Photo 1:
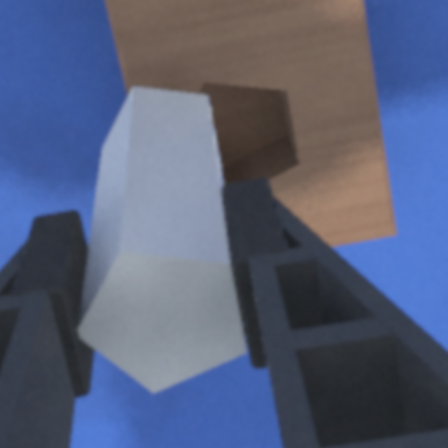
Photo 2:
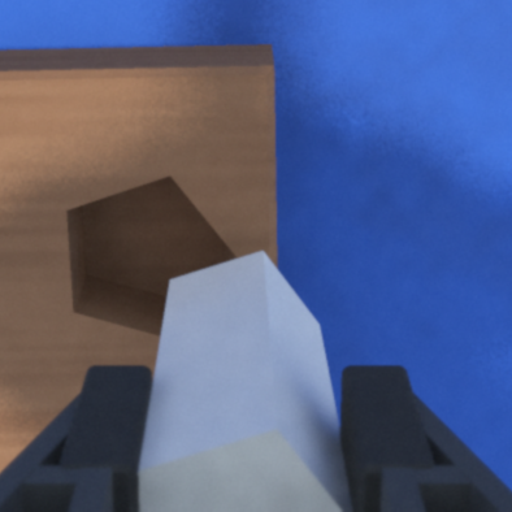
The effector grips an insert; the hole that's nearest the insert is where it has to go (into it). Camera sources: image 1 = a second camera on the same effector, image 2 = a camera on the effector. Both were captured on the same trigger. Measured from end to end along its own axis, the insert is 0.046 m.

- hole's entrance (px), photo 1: (237, 138)
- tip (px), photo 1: (163, 137)
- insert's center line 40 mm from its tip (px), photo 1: (165, 285)
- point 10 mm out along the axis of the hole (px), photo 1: (243, 163)
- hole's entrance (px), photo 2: (145, 260)
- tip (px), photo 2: (237, 325)
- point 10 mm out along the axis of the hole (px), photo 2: (137, 290)
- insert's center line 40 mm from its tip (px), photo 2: (238, 495)
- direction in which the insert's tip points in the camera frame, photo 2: [-0.01, -0.21, 0.98]
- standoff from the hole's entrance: 7.2 mm
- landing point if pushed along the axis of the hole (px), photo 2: (237, 302)
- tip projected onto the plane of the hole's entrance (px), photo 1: (163, 120)

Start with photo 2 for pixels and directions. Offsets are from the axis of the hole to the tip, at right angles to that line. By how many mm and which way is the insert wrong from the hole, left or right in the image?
13.3 mm right

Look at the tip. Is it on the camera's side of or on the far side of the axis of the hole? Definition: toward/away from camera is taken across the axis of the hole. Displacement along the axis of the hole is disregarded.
far side

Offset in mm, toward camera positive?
-4.4 mm

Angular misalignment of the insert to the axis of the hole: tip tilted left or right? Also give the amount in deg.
0 degrees

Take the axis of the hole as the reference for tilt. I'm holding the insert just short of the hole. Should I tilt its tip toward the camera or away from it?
Toward the camera.
